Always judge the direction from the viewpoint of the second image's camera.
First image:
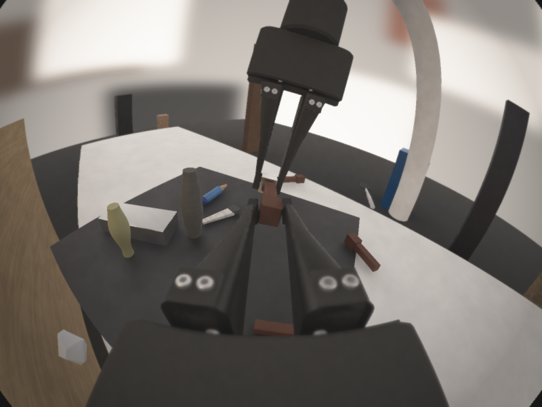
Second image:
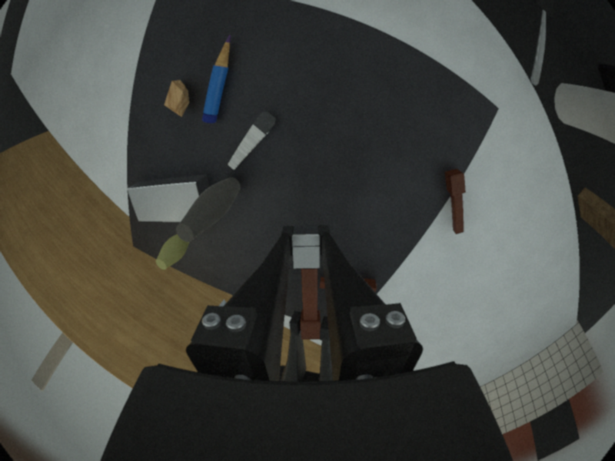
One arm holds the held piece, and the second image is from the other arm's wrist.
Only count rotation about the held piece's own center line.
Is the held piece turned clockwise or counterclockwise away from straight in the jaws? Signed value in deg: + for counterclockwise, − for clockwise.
14
